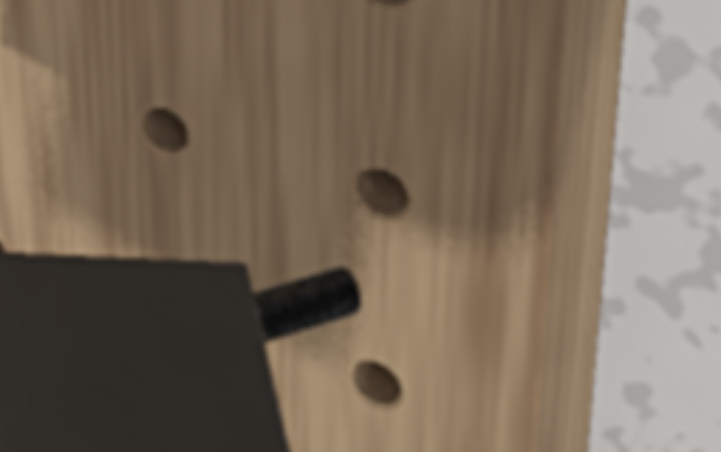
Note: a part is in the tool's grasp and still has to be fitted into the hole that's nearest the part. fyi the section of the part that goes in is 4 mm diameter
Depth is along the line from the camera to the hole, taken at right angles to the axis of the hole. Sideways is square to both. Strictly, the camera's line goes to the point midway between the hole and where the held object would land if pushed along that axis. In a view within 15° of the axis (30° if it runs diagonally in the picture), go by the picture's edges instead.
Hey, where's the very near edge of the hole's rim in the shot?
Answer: (391, 176)
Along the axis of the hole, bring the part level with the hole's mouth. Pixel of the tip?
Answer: (400, 205)
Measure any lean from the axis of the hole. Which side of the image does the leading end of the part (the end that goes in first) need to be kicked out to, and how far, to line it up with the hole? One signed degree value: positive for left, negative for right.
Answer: 32.5°
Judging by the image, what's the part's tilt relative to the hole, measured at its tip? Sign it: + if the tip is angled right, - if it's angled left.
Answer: 32.5°
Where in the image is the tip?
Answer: (348, 290)
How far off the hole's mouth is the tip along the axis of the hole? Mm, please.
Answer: 12.1 mm
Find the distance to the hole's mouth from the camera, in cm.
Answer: 15.6 cm
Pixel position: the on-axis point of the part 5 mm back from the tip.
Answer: (296, 306)
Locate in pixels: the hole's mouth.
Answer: (380, 194)
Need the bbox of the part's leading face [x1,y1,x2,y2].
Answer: [333, 264, 363, 315]
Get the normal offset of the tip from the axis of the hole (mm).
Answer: 1.9 mm
